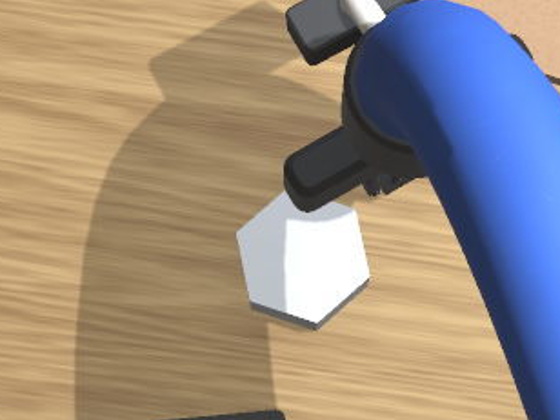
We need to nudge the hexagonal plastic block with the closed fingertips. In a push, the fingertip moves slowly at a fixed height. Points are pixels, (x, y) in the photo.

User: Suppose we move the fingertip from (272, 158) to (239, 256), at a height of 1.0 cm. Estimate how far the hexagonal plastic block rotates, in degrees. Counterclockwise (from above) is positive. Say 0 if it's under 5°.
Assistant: 30
